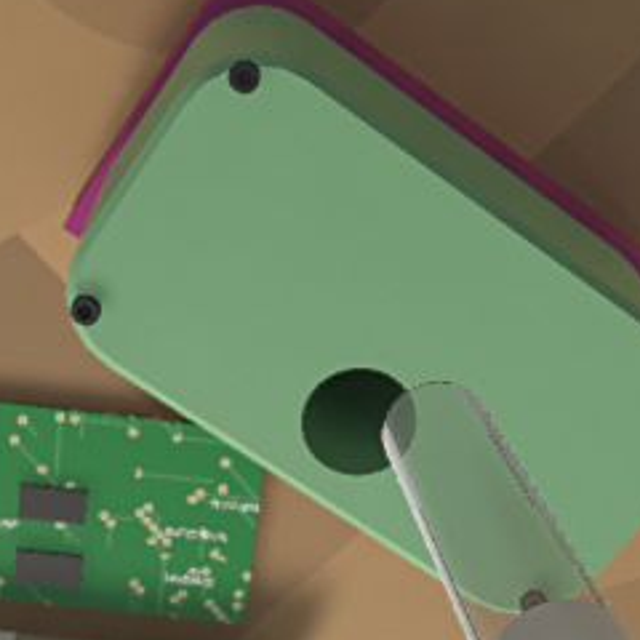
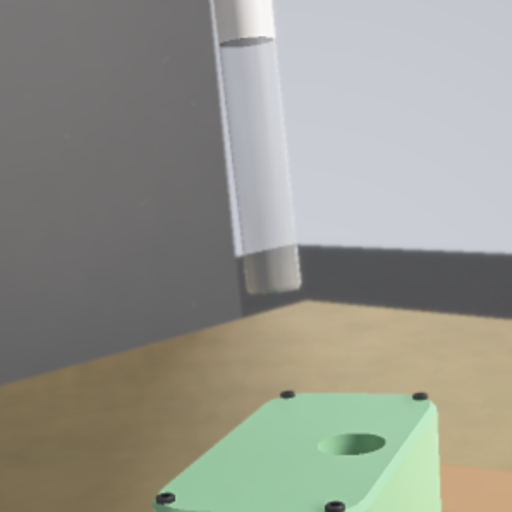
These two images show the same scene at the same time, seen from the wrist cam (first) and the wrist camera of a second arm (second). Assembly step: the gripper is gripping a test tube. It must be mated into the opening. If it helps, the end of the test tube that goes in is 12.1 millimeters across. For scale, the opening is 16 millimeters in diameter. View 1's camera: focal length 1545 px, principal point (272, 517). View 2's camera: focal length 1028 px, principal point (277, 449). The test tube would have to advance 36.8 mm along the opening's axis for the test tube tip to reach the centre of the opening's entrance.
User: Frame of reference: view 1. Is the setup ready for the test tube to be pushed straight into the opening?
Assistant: No. Tilt the test tube's rear end 5.4 deg left, pivoting on its tip. Move the test tube 9.0 mm left and 12.1 mm away from the camera. Then guide it straight in.
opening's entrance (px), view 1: (358, 422)
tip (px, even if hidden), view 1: (434, 428)
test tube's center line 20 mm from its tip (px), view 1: (472, 501)
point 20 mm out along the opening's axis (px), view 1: (367, 480)
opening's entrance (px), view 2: (351, 444)
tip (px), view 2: (274, 290)
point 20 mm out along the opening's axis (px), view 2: (346, 360)
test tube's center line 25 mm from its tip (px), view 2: (261, 175)
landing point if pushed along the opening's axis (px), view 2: (288, 446)
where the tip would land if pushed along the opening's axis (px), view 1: (407, 327)
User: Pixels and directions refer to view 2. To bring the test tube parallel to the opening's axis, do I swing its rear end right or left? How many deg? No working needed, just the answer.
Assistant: 1.5 deg right
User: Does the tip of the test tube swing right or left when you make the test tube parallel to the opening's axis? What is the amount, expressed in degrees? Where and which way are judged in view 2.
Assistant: 1.5 deg left
